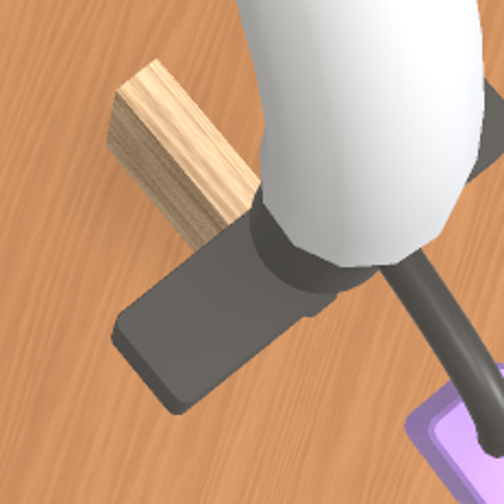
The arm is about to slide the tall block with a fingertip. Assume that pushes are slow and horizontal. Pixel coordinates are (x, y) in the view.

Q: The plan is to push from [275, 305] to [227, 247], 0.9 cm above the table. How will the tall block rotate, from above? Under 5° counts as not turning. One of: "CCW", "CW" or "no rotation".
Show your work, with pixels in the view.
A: In the view, it goes mostly up.
The center of mass is at [187, 173]. Projected to the push's height, it's at [180, 192].
The push's line passes through the center of mass.
Pushing up, through the center of mass, slides it with almost no turn.
Answer: no rotation
